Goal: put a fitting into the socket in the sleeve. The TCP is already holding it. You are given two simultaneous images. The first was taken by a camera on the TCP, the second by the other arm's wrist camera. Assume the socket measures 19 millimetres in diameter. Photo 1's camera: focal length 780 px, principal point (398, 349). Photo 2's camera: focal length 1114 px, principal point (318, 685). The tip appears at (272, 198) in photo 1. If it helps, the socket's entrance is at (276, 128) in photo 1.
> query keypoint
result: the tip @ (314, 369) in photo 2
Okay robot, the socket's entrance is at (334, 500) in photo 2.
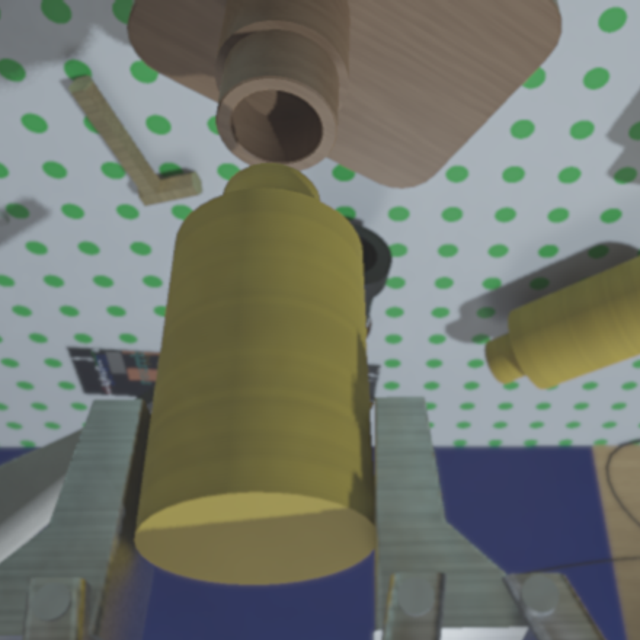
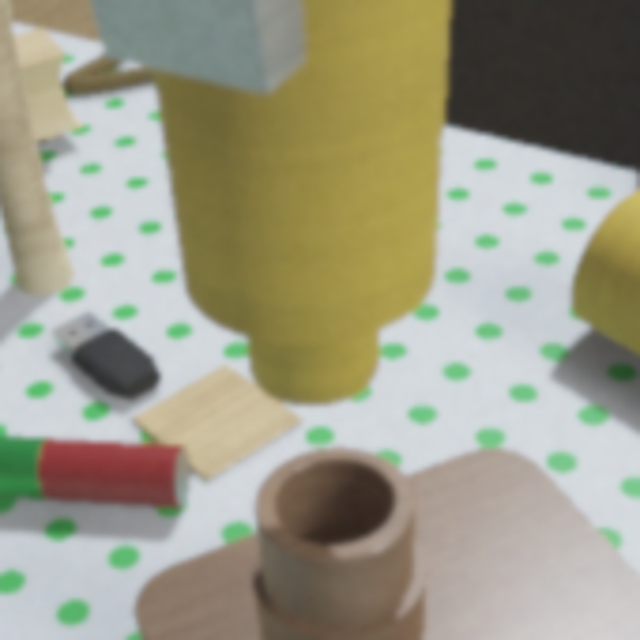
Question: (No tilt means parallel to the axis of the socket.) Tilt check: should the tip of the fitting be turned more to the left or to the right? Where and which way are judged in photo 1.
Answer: right
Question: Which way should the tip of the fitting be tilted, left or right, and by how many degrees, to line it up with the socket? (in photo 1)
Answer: Right, 2.7 degrees
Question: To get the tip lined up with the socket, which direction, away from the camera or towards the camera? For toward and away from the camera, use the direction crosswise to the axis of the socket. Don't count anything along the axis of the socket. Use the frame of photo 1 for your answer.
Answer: Away
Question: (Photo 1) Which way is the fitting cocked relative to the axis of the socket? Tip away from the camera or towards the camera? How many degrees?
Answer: Away, 1.1 degrees
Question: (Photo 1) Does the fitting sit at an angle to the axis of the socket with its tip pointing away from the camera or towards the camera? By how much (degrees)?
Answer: Away, 1.1 degrees
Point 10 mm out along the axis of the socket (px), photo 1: (273, 161)
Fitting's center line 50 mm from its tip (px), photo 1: (263, 427)
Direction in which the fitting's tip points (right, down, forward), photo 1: [-0.07, -0.81, 0.58]
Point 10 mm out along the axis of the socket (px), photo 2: (331, 451)
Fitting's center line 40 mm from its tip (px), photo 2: (299, 68)
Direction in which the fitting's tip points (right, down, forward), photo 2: [0.04, 0.63, 0.78]
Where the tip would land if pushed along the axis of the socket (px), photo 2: (323, 490)
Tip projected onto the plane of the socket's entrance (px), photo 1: (280, 118)
